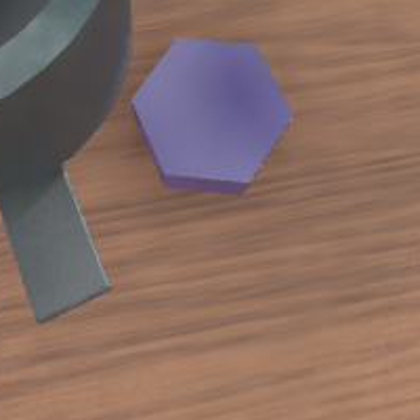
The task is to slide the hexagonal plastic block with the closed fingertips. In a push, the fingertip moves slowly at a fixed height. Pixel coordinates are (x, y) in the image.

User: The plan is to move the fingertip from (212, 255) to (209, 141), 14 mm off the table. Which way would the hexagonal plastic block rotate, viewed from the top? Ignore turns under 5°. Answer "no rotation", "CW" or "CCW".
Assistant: no rotation
